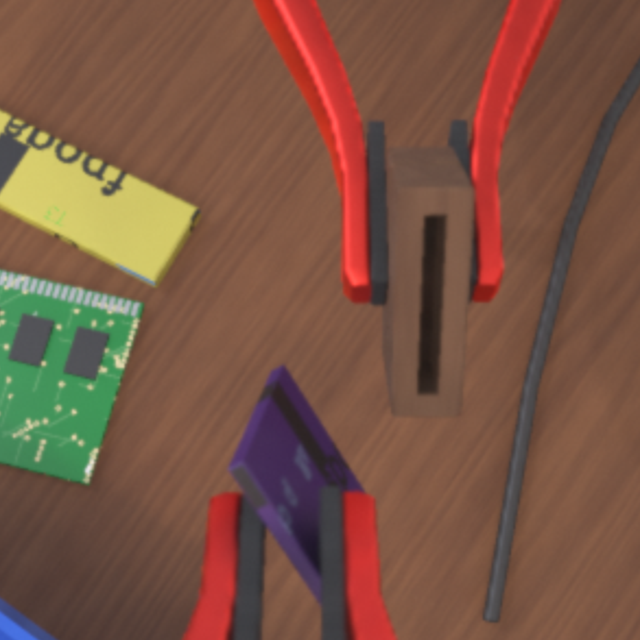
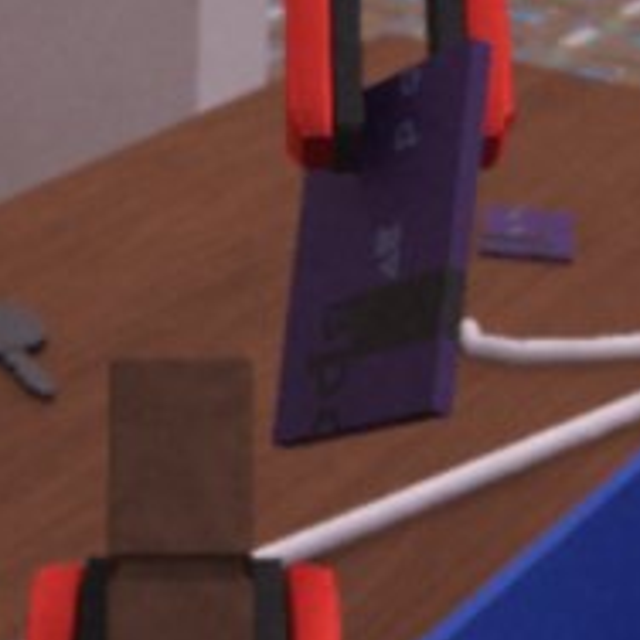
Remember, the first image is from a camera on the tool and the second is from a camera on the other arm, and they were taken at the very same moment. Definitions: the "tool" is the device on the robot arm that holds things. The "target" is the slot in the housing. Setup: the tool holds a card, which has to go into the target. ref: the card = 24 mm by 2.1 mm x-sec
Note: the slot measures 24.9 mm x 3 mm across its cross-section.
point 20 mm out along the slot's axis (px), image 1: (446, 362)
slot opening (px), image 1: (431, 308)
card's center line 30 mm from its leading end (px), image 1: (293, 541)
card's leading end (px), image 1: (323, 438)
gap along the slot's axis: 2.5 mm
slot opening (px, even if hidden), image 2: (185, 410)
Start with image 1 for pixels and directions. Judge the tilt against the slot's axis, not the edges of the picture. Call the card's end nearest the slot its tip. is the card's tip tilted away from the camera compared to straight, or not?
yes
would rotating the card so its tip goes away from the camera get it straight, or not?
no
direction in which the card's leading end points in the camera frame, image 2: [-0.12, 0.98, -0.13]
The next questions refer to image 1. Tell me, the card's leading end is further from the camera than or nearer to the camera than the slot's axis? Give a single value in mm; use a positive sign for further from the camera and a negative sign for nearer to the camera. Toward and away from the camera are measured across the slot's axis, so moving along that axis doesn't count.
15.7
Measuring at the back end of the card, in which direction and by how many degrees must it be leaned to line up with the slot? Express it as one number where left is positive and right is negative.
-7°
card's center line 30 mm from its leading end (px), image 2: (394, 100)
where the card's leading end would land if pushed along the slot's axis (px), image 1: (323, 431)
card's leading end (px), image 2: (355, 431)
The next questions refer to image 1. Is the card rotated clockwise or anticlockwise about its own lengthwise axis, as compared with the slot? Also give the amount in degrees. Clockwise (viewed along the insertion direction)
anticlockwise, 31°
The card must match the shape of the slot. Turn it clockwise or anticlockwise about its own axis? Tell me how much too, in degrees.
clockwise, 31°
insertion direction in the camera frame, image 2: [0.00, 0.99, -0.15]
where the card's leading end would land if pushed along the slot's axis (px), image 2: (356, 460)
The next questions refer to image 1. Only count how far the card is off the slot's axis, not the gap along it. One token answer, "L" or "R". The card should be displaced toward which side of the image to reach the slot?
R
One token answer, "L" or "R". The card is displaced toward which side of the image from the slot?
L
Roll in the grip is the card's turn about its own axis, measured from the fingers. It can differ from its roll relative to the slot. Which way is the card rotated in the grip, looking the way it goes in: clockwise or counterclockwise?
counterclockwise
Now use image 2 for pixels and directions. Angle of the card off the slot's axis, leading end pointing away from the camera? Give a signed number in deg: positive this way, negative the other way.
1
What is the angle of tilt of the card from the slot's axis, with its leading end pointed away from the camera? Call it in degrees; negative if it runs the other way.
1
